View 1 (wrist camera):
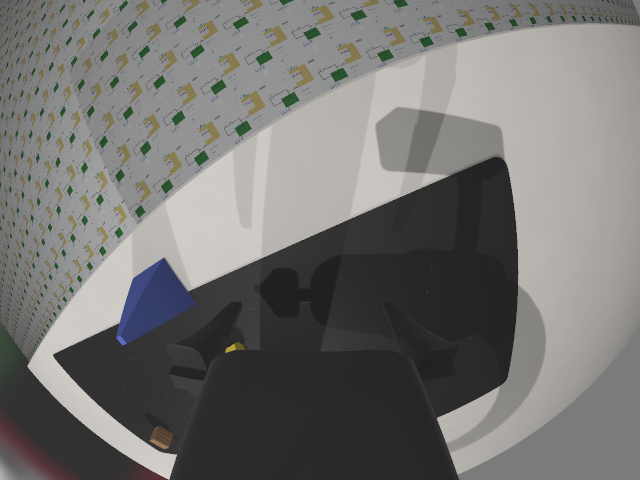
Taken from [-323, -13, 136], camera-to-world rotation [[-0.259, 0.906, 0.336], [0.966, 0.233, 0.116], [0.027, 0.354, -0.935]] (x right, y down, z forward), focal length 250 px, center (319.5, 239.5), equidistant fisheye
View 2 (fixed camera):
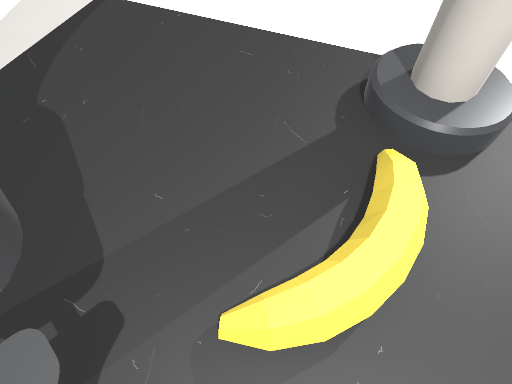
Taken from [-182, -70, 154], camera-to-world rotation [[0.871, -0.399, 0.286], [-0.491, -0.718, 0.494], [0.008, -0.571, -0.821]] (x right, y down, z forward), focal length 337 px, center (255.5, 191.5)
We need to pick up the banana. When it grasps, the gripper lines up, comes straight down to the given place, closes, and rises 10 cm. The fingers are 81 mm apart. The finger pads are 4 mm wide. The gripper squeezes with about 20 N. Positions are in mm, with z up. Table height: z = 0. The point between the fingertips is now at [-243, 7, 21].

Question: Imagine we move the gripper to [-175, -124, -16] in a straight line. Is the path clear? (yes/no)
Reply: no
